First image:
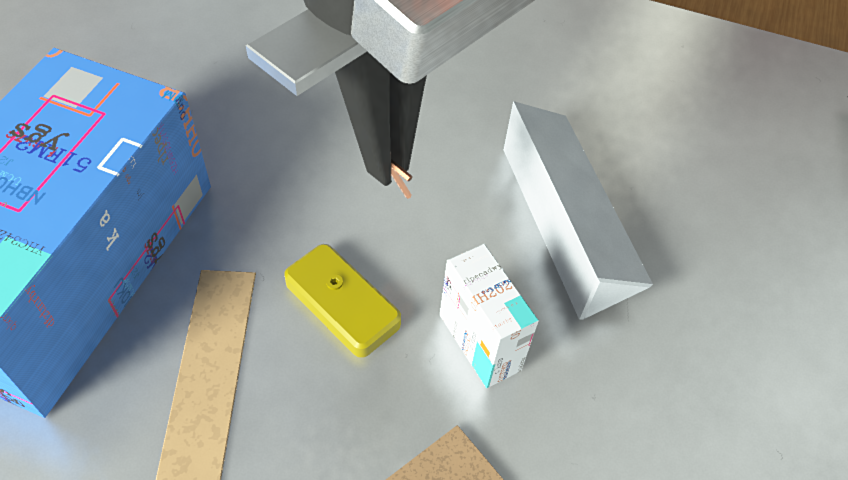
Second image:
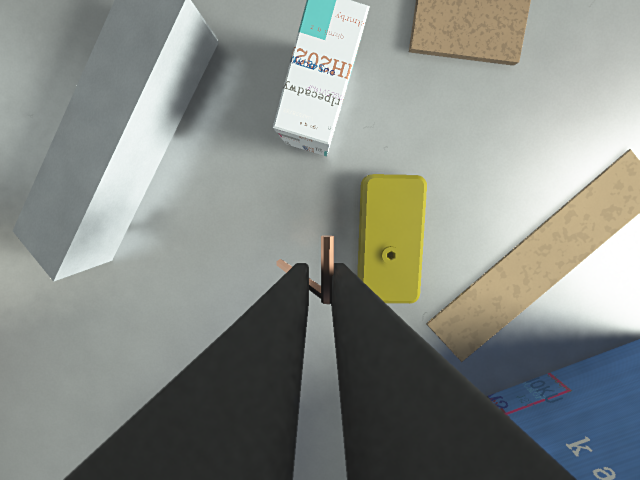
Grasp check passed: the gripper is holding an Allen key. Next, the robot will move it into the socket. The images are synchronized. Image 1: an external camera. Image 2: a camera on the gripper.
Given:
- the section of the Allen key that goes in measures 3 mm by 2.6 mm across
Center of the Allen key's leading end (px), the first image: (408, 195)
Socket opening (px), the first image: (334, 281)
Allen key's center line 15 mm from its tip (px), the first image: (400, 183)
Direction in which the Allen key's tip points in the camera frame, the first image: [0.21, 0.32, 0.92]
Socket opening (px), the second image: (390, 255)
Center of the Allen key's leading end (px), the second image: (280, 262)
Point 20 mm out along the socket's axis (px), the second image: (401, 265)
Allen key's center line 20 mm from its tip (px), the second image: (297, 275)
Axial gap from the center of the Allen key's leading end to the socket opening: 27 mm
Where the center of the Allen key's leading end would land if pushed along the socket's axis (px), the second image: (287, 249)
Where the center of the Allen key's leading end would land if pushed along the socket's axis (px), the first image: (406, 230)
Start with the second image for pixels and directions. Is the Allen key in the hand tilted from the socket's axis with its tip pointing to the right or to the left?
Left
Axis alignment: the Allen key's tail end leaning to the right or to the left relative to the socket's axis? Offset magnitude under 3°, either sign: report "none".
Right
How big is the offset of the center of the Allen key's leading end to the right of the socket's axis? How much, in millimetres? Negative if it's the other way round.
-44
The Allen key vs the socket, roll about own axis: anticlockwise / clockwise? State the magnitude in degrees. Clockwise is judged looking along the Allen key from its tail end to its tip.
Unclear from this view: probably between 18° clockwise and 15° anticlockwise. A closer look or another angle would help.
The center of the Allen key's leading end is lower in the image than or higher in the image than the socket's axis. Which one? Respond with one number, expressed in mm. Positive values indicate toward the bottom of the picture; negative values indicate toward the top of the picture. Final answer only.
-3
